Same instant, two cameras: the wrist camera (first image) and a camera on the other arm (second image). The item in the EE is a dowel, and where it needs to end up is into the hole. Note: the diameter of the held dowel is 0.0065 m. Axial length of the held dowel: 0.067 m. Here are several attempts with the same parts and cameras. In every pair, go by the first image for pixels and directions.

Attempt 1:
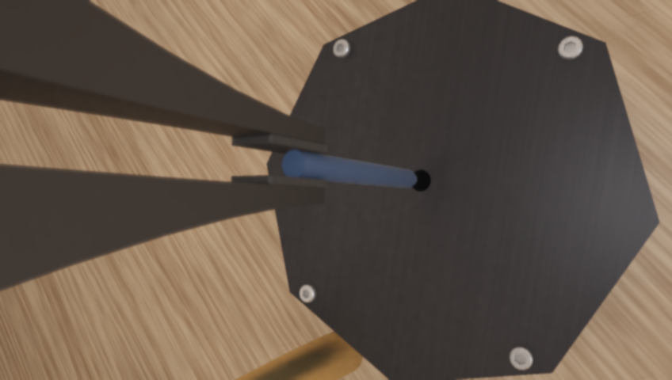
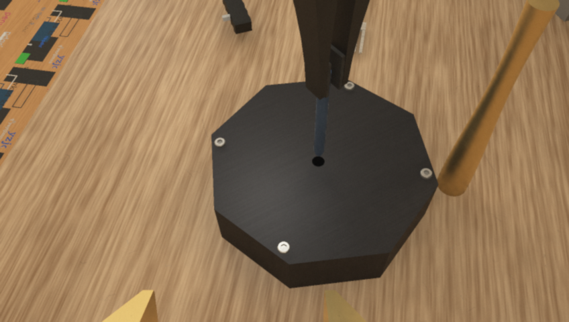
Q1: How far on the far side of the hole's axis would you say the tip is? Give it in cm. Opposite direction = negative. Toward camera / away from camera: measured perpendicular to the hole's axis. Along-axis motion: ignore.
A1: 0.0

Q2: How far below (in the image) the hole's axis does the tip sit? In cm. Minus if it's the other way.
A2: 0.0

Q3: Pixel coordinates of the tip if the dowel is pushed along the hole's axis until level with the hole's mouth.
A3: [420, 180]

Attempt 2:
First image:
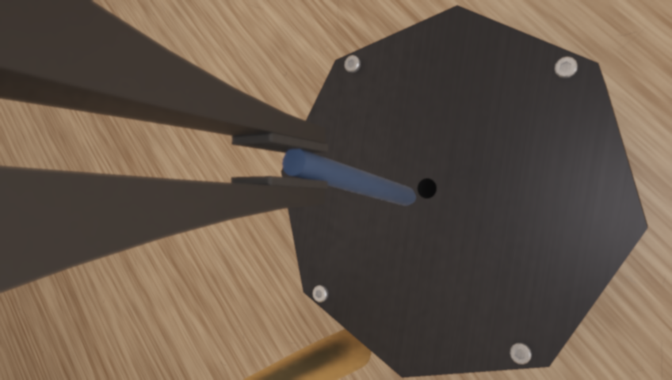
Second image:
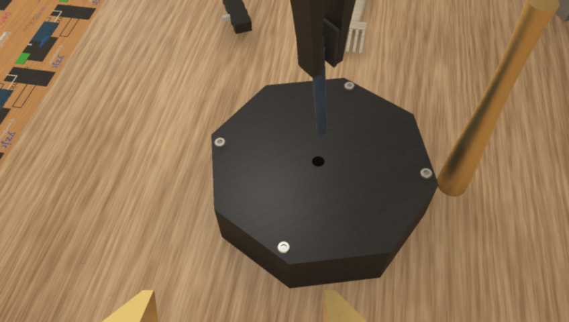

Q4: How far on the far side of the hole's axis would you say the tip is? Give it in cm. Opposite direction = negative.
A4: -0.3

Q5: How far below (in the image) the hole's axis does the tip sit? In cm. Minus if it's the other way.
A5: +0.4

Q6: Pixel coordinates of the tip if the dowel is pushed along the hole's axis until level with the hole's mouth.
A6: [434, 198]

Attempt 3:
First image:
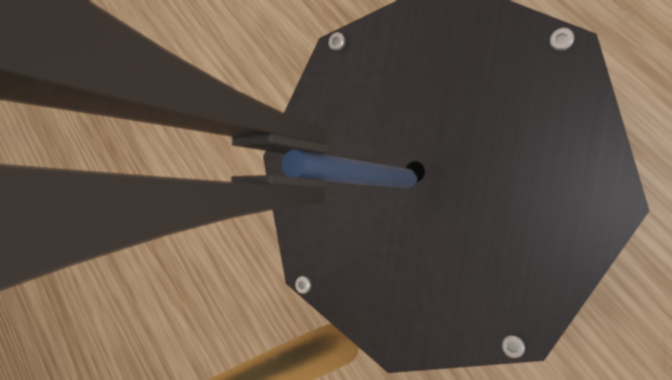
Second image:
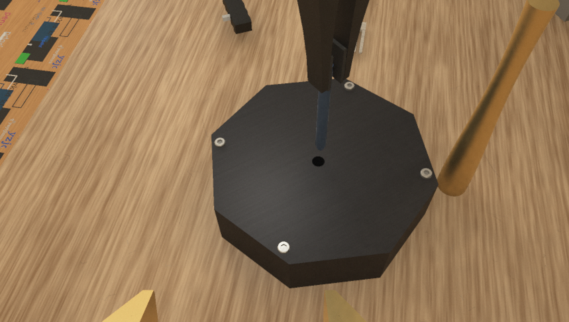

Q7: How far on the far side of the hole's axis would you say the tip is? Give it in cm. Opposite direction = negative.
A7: -0.3

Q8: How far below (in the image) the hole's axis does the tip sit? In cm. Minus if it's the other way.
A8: +0.3

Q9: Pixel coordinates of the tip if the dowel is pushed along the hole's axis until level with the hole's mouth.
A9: [420, 180]

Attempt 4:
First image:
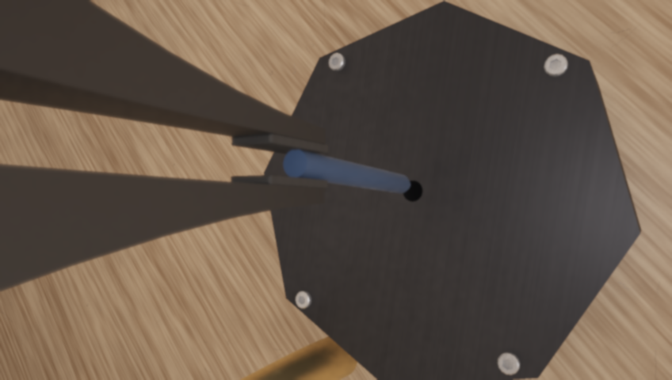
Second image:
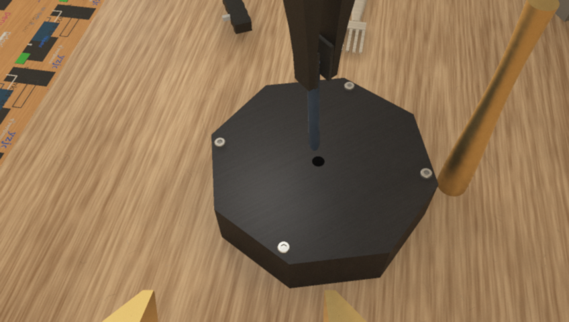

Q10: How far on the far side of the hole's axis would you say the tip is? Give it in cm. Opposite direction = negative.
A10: -0.2

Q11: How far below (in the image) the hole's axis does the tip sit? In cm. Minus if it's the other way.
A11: -0.2

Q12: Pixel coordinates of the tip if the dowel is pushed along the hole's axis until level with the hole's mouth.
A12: [418, 186]

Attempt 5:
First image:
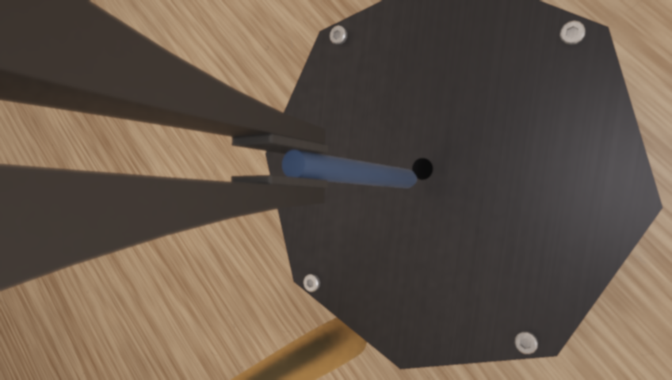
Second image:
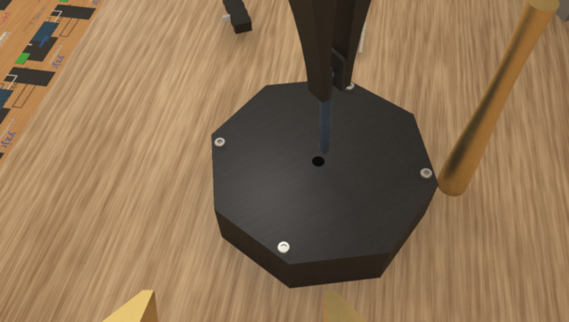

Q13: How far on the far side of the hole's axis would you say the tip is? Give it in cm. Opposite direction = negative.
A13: +0.1

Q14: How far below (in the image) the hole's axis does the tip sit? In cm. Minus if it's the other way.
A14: +0.4

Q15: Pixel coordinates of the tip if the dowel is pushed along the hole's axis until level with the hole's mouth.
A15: [420, 179]

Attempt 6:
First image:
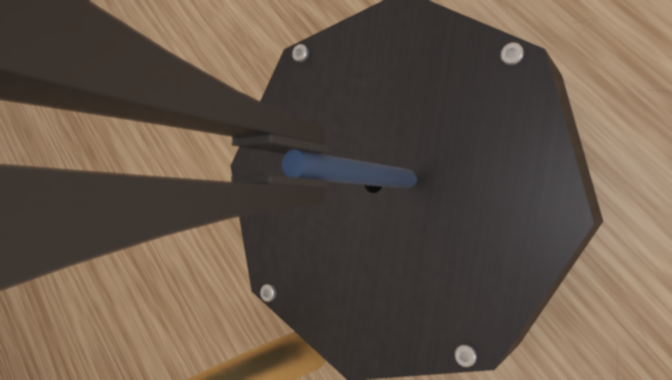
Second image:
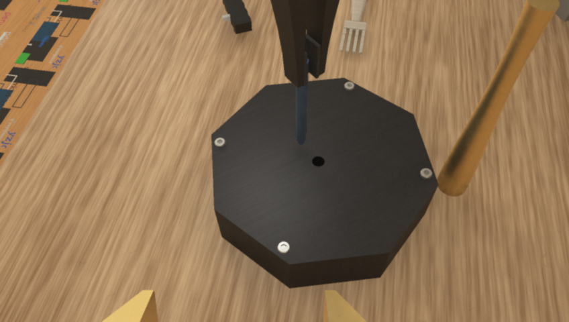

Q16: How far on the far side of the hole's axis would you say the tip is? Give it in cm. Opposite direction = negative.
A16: -1.6

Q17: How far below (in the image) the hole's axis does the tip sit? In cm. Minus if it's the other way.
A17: -0.3

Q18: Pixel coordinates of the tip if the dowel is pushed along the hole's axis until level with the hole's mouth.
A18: [415, 179]
